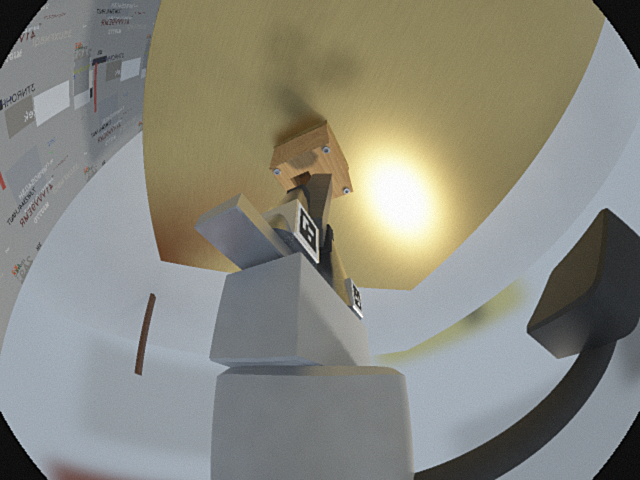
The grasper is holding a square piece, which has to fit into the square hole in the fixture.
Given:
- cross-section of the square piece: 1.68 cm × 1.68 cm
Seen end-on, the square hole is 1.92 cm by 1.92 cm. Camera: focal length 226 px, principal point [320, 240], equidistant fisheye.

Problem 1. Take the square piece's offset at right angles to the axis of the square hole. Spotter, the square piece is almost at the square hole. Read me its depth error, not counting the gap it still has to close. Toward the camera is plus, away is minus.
+7.6 mm

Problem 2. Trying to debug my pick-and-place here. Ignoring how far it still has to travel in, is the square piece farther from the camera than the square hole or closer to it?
Closer

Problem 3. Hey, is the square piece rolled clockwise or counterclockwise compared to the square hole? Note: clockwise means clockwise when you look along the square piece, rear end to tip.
clockwise

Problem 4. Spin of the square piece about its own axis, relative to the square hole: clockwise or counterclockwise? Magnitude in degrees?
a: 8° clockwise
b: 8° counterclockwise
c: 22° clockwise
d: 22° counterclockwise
c

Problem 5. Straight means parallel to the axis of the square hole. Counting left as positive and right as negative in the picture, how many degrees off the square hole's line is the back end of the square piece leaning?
8°

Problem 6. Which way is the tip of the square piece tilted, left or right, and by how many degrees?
Right, 8 degrees

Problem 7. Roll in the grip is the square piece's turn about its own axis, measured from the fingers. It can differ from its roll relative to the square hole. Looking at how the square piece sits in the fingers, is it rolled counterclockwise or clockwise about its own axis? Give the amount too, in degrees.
clockwise, 22°

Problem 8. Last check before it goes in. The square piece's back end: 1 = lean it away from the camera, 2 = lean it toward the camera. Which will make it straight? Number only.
1

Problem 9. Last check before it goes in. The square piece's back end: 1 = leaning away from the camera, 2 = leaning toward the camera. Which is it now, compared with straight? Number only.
2
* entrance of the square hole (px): [303, 182]
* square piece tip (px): [322, 182]
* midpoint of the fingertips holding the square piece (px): [311, 212]
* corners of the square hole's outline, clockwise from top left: [289, 178], [308, 170], [317, 185], [299, 192]
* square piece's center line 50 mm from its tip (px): [315, 203]
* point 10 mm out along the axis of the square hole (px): [303, 188]
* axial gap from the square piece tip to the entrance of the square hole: 12.5 mm
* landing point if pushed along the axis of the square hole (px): [321, 175]
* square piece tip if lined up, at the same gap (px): [303, 190]
